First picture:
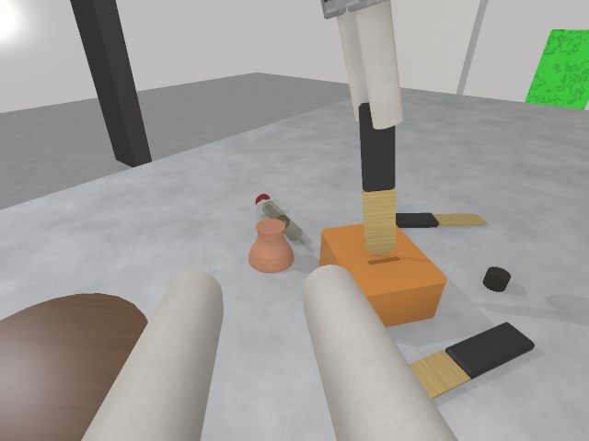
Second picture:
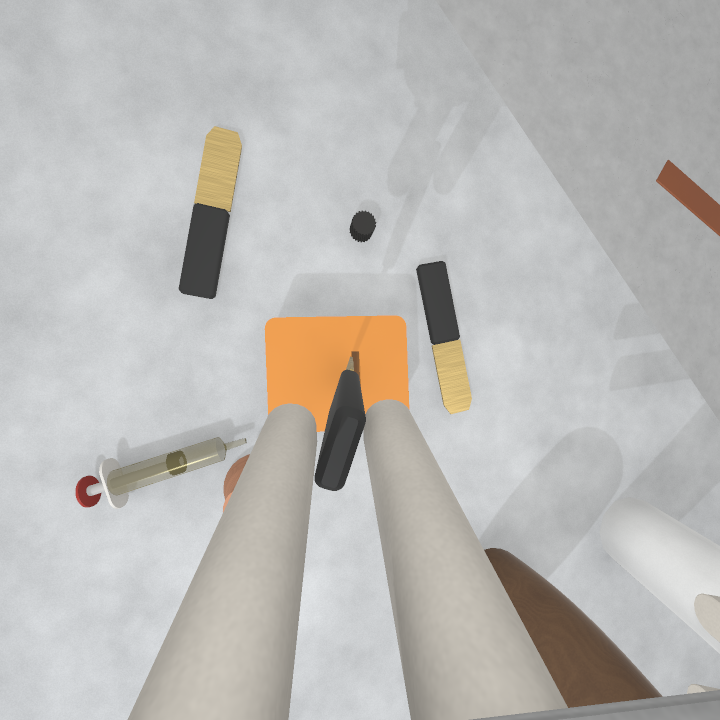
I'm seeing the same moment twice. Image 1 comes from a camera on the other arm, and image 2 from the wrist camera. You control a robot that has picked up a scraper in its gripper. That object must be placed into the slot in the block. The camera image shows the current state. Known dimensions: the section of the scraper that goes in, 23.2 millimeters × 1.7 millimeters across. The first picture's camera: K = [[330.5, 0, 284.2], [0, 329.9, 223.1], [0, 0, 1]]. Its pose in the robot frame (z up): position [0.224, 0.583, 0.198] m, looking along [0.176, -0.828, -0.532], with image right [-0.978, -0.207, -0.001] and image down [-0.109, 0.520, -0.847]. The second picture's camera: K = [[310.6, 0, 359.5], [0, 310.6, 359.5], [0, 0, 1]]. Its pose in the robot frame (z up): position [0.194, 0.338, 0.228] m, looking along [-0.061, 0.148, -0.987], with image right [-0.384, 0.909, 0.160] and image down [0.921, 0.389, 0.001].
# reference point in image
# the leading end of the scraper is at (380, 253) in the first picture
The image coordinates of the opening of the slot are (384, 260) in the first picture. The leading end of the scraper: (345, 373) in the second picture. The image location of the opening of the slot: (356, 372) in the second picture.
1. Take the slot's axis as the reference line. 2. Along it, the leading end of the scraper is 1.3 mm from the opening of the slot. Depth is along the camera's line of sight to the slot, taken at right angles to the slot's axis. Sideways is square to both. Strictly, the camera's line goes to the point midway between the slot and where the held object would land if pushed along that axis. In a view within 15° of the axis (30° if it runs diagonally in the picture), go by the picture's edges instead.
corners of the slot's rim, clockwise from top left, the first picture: (367, 260), (397, 256), (400, 259), (369, 264)
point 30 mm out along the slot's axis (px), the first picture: (390, 228)
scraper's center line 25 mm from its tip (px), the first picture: (379, 226)
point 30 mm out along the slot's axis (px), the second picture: (364, 374)
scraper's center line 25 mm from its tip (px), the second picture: (345, 381)
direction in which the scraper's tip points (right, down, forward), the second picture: [-0.03, -0.13, 0.99]
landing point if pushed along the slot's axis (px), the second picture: (345, 373)
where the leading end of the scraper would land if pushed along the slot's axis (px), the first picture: (380, 255)
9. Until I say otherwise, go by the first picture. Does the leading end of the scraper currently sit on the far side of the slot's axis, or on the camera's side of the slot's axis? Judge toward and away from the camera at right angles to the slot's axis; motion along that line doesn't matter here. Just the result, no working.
far side
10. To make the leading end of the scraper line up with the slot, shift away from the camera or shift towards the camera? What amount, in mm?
5.6 mm towards
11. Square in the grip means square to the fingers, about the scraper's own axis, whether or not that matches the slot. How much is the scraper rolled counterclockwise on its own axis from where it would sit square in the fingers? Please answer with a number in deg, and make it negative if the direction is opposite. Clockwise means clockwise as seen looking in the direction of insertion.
-19.4
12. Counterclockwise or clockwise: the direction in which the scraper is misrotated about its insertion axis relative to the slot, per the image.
clockwise
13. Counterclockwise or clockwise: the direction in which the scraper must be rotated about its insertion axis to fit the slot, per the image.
counterclockwise
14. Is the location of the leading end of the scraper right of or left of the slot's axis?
left
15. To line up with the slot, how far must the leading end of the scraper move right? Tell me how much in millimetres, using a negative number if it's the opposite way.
+3.7
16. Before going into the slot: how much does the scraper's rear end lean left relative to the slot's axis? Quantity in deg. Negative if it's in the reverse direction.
+10.0
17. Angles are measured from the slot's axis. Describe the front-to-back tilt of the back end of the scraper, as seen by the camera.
Leaning away from the camera
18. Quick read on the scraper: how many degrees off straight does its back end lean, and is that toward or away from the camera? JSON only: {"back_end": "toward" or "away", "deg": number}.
{"back_end": "away", "deg": 2.5}
